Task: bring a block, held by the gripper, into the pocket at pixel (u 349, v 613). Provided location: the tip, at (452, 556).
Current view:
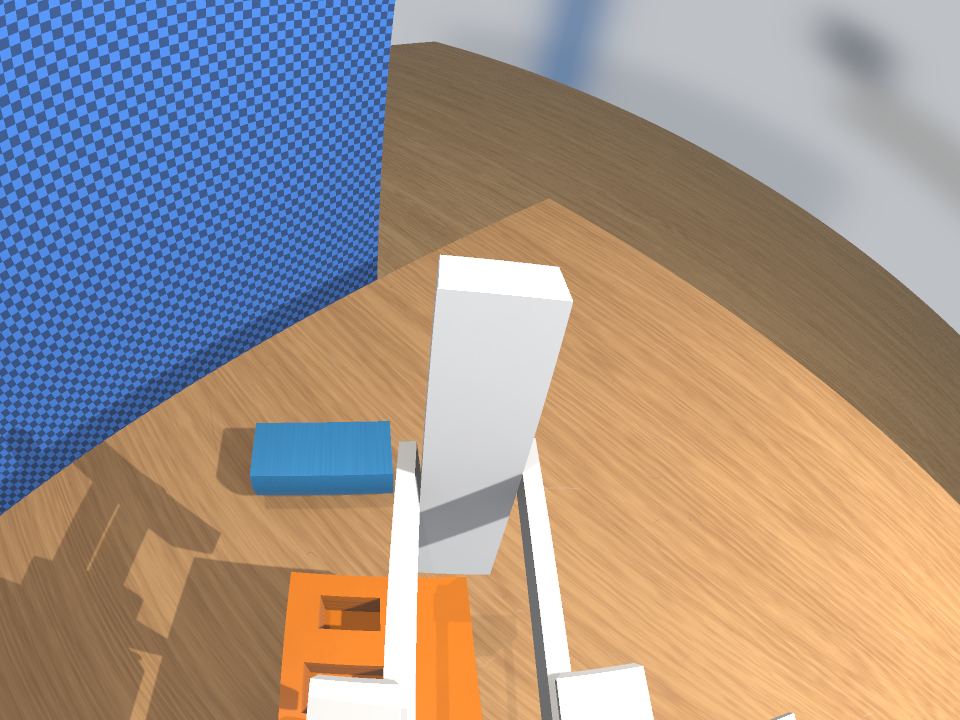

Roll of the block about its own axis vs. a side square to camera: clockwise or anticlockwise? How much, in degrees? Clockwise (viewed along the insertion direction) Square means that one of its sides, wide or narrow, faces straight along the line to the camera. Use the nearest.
Anticlockwise, 10°
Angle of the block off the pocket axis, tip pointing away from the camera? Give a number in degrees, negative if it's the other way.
-1
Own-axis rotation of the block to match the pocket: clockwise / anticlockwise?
Anticlockwise
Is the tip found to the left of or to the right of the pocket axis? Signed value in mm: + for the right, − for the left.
+32.1
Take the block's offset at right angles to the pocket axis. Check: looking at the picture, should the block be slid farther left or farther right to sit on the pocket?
Farther left
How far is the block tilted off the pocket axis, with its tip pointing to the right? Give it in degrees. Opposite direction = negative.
+1
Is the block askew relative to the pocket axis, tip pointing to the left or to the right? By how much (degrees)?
Right, 1°
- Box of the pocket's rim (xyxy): [318, 595, 380, 631]
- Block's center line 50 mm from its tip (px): (475, 432)
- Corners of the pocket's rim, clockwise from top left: (320, 595), (380, 597), (380, 631), (318, 628)
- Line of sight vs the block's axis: 29°
